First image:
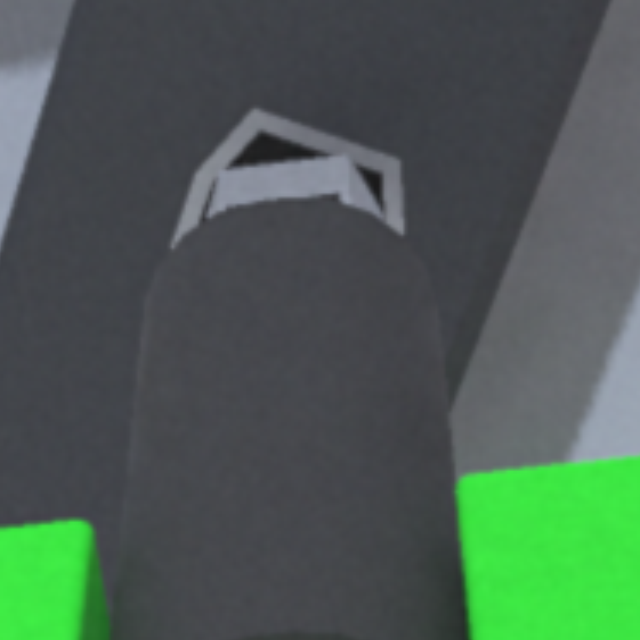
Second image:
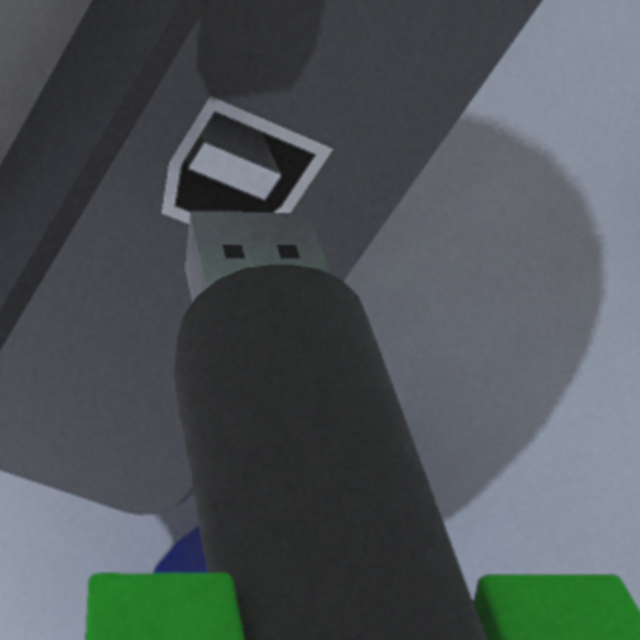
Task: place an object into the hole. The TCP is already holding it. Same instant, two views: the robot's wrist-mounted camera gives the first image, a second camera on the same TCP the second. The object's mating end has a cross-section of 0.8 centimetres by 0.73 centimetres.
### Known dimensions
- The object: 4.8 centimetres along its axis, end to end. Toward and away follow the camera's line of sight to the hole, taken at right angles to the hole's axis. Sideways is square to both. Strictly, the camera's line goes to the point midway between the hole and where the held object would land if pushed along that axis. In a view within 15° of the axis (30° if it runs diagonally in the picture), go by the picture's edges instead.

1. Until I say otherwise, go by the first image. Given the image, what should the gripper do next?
Tilt the object's back end 5° left, pivoting on its tip. Twist it 26° clockwise, as seen from its back end. Shift the object 2.1 mm away from the camera. Then push it straight in.
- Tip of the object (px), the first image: (294, 239)
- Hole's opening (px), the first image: (294, 227)
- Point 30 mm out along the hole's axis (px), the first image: (228, 474)
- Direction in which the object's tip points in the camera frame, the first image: [0.00, -0.51, 0.86]
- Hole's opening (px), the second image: (237, 177)
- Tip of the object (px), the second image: (244, 258)
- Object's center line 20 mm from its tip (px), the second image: (289, 424)
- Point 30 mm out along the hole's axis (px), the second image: (341, 437)
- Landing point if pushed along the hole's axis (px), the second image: (222, 200)
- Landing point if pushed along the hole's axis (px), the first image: (308, 186)
